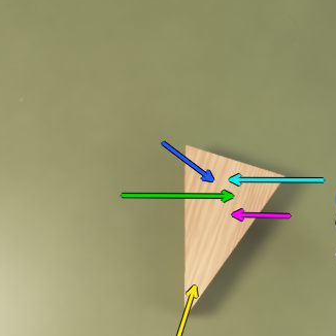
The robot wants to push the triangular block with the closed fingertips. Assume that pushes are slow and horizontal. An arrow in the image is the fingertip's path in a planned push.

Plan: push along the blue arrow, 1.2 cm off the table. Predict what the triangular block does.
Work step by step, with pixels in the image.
The push goes from [163, 143] to [212, 179].
In the image, it goes mostly right.
The center of mass is at [217, 214].
The push's line passes above the center of mass.
Pushing right, above the center of mass, turns it clockwise.
Answer: It slides, and turns clockwise by about 20° (seen from above).
